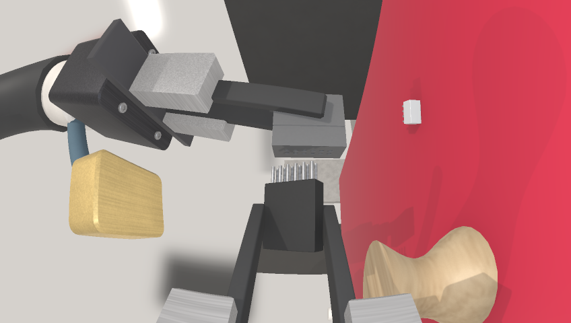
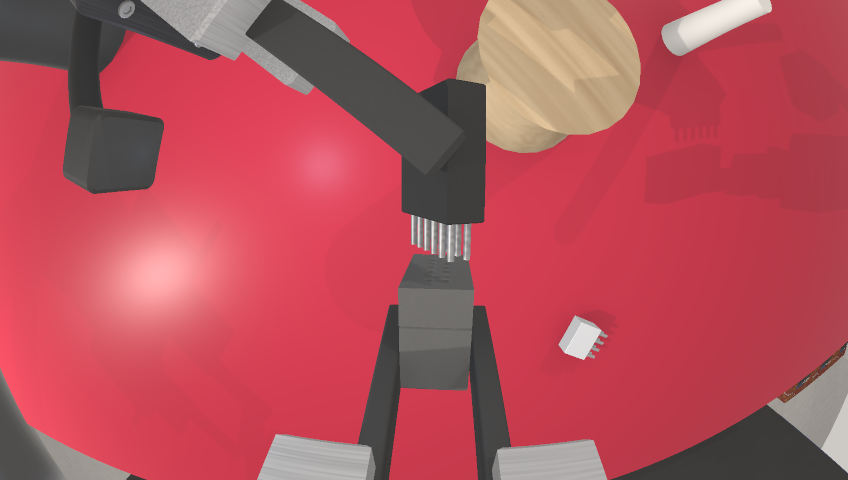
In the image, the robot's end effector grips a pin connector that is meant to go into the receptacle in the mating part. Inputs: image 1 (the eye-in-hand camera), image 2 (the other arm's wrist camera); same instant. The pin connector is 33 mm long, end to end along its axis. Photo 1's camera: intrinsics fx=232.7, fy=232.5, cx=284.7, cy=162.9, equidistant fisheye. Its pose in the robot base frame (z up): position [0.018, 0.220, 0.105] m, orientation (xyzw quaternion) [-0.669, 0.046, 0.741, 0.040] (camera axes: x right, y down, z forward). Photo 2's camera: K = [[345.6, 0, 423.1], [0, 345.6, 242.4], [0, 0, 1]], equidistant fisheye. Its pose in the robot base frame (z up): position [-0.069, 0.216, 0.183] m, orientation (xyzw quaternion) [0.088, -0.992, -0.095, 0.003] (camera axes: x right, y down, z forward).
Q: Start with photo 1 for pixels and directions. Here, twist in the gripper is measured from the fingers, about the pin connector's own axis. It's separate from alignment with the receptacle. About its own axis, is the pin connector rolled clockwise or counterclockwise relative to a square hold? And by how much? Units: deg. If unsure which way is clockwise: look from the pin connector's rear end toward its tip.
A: counterclockwise, 29°

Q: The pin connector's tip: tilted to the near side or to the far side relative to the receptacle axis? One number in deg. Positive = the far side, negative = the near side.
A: 0

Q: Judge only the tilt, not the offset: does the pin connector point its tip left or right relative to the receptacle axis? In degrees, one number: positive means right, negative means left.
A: 0

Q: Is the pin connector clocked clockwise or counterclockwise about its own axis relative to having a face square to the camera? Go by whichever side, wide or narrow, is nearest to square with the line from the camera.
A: counterclockwise

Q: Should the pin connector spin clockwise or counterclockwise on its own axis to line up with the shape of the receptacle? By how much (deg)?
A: clockwise, 29°
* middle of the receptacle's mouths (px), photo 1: (308, 152)
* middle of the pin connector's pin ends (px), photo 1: (293, 165)
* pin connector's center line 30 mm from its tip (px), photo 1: (292, 241)
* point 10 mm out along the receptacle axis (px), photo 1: (308, 176)
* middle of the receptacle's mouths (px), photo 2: (438, 268)
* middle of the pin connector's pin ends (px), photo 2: (437, 250)
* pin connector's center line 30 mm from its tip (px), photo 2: (439, 108)
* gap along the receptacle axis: 5.6 mm
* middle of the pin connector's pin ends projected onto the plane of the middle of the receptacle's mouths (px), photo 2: (437, 276)
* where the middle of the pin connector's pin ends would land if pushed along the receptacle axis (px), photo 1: (294, 152)
